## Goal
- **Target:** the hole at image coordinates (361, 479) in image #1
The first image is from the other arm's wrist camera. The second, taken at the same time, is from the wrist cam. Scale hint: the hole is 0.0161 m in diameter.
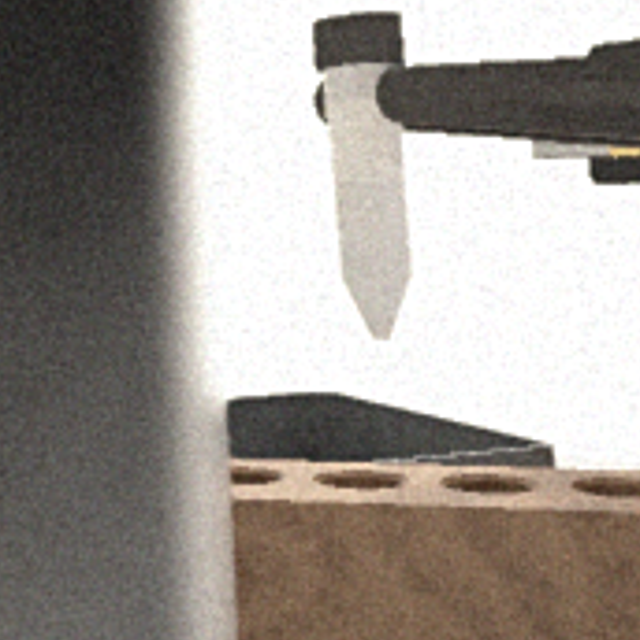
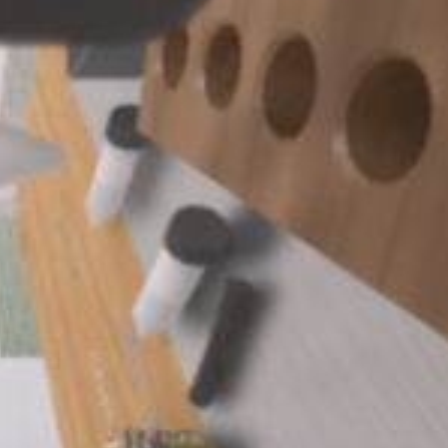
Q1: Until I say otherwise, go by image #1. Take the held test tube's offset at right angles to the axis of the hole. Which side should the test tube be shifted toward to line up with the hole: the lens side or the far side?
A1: the far side
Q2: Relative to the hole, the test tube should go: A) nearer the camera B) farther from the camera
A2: B
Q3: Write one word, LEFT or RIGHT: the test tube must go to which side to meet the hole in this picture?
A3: LEFT
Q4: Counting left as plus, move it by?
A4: 4.2 mm
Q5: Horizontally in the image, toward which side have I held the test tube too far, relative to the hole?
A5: The right.
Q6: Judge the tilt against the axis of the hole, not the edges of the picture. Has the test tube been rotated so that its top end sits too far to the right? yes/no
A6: no
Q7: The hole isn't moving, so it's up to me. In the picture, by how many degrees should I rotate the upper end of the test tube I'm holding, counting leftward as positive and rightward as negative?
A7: -3°
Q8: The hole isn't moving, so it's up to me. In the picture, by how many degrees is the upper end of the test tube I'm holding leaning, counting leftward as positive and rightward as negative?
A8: 3°
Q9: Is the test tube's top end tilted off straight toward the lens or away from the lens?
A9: Away from the lens, 2 degrees.
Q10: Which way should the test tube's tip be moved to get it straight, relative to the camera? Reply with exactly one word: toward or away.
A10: away
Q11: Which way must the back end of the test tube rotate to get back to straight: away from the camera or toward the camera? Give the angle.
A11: Toward the camera, 2°
